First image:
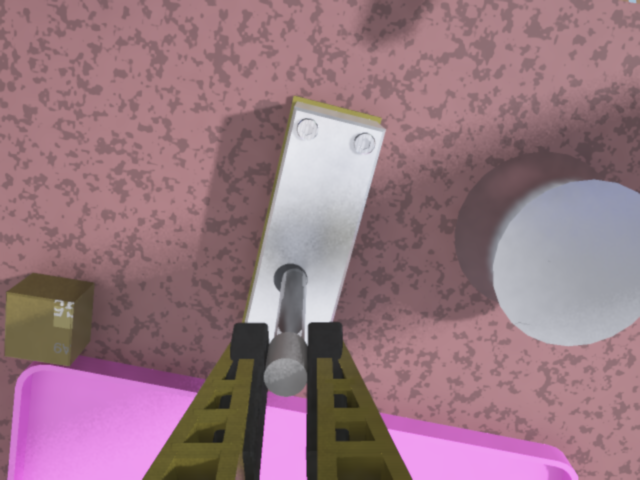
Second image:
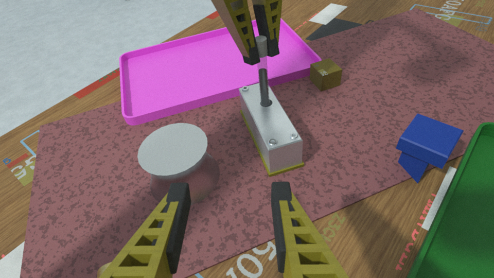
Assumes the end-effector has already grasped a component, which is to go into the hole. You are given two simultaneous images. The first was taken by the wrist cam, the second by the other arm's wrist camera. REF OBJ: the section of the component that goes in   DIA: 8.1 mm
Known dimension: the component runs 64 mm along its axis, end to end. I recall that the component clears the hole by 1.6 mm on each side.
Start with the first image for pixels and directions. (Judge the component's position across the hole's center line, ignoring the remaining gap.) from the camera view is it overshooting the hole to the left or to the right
to the right
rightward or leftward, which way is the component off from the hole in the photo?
rightward
